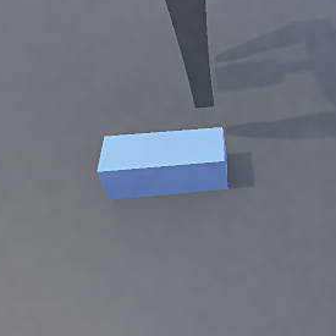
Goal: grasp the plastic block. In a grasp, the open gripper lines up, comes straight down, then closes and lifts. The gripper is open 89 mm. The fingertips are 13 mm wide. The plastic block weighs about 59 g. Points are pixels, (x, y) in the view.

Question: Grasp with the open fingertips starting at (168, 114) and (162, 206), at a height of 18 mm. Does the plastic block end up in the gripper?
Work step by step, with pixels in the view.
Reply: Way in: clear.
The fingers overlap it by 7 mm from their tips.
Width at the pads: 33 mm
Once gripped, the pads press on it head-on.
Weight: about 59 g
Center of mass: (166, 162), 1 mm horizontally from the middle of where it's gripped
The pads can hold that.
Answer: Yes
